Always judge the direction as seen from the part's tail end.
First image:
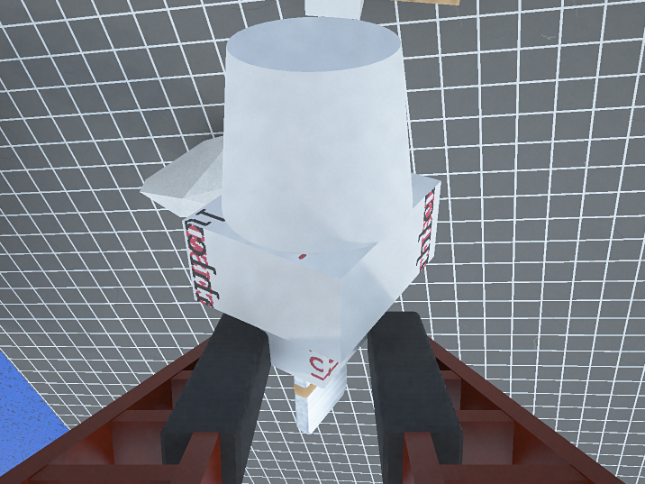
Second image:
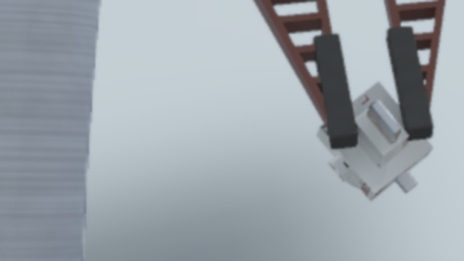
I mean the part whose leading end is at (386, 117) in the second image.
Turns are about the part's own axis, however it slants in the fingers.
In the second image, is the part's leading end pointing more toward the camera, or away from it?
Toward
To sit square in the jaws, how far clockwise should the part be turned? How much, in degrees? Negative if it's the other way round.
-32
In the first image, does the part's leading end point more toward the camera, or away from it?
Away
